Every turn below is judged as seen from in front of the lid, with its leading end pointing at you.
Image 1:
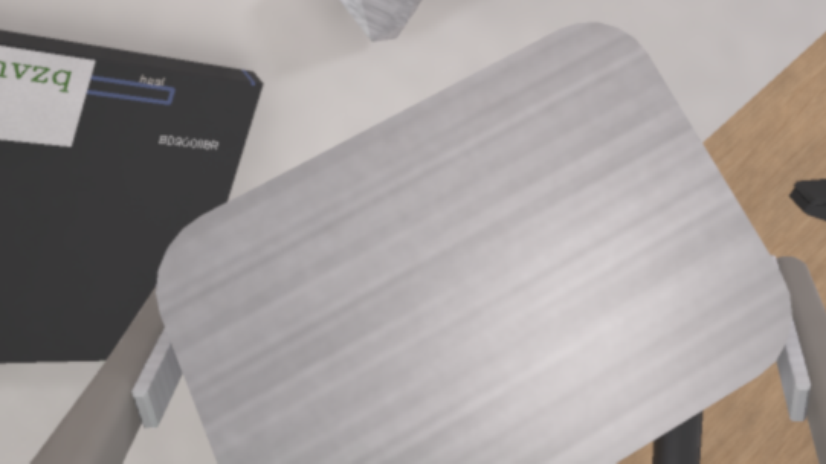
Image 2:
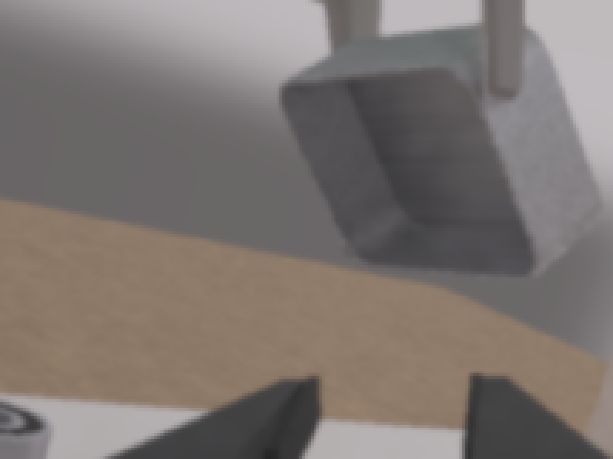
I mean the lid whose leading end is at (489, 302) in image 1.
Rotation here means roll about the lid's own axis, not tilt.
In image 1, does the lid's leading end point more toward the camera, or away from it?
away
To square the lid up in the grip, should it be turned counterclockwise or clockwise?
counterclockwise
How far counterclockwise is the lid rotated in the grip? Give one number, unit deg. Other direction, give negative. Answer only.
-28
